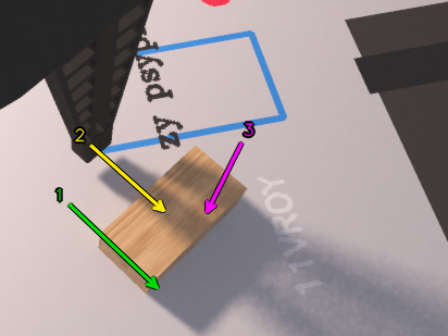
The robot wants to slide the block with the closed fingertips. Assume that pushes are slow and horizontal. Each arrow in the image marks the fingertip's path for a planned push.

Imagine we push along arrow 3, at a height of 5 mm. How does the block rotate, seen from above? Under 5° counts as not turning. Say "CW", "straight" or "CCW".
CW

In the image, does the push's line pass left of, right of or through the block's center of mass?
Right of it

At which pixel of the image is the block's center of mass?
(171, 219)

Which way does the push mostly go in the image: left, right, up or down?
down

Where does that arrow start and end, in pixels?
From (241, 143) to (207, 211)
